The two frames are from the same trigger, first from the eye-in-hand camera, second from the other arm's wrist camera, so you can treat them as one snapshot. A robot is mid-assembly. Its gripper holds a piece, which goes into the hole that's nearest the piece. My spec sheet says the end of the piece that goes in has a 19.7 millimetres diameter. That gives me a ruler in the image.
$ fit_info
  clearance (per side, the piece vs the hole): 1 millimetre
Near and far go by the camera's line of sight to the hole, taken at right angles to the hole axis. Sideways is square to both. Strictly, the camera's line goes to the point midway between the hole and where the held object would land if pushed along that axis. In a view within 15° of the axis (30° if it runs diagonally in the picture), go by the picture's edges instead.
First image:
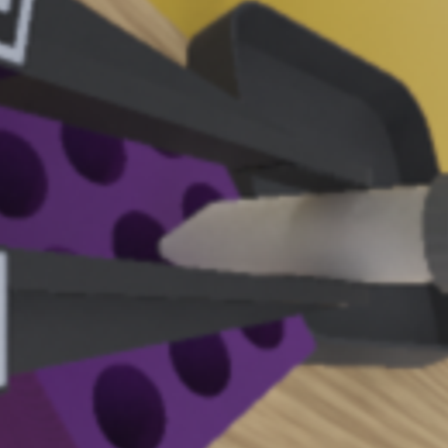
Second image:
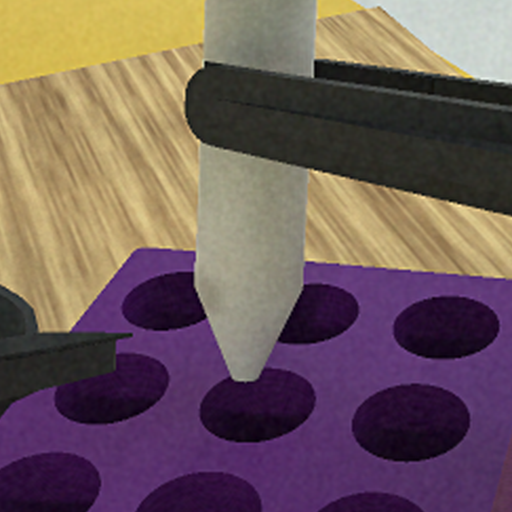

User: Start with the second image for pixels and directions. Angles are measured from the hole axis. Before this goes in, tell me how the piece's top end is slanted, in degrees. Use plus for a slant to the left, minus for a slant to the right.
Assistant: -10°

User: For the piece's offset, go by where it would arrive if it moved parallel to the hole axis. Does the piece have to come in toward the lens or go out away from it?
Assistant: in

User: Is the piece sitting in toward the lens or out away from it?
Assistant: out

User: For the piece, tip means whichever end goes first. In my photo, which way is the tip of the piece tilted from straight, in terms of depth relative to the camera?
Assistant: Toward the camera

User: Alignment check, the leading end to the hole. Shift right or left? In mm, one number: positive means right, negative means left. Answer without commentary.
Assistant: 1.6

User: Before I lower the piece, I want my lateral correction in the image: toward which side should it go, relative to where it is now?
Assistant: The right.

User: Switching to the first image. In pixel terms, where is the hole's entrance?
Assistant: (145, 251)

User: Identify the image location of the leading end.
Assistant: (165, 247)

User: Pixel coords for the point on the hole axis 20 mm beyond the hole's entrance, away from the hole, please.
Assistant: (197, 220)

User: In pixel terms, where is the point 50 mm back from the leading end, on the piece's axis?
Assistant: (335, 238)

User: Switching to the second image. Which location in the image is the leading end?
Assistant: (245, 377)

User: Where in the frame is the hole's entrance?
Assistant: (257, 403)

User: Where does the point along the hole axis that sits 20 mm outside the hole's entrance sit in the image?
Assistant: (245, 316)

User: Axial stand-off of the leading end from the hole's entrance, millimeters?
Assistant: 4.6 mm

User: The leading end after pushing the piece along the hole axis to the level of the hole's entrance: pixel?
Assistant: (247, 396)

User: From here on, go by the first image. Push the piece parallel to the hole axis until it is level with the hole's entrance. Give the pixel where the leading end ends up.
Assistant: (154, 254)

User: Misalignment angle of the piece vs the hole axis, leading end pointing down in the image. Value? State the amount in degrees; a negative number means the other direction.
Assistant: -19

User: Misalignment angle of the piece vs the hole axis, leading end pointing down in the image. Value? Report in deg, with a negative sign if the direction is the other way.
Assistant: -19
